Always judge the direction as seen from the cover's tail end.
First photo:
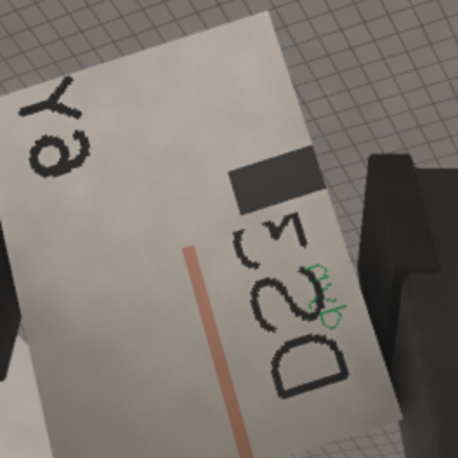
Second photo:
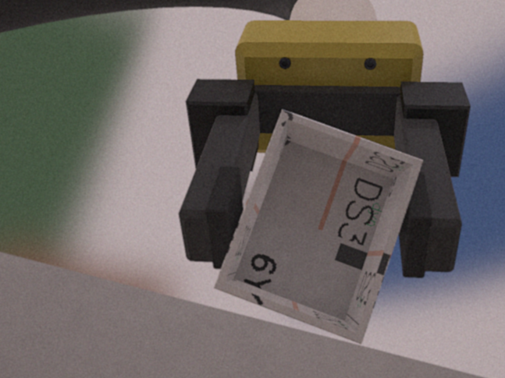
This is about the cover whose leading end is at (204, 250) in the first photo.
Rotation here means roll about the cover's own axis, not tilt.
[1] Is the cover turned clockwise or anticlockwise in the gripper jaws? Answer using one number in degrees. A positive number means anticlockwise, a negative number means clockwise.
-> 18

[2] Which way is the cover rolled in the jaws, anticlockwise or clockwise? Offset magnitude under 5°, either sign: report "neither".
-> Anticlockwise

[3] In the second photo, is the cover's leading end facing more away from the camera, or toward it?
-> Toward
